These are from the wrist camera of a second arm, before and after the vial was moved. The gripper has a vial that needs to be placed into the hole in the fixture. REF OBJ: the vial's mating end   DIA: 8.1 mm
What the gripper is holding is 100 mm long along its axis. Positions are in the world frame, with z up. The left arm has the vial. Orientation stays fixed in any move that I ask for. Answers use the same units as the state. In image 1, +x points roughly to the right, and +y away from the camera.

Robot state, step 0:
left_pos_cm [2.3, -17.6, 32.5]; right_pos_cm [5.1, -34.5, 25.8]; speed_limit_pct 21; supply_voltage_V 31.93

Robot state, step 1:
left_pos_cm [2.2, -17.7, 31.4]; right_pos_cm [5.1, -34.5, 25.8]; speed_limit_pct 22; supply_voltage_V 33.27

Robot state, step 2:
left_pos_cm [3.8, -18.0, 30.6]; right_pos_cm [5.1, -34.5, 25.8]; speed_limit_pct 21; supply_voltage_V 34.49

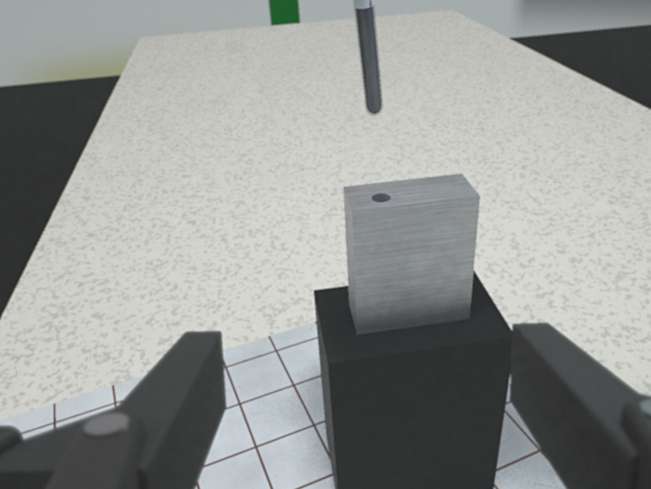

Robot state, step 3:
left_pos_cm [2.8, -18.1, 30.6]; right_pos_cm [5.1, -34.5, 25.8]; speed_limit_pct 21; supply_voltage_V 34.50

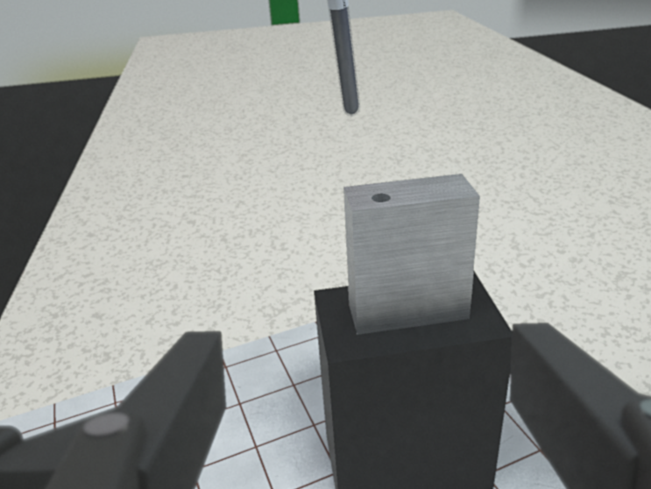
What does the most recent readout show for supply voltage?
34.50 V
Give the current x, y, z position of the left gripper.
[2.8, -18.1, 30.6]
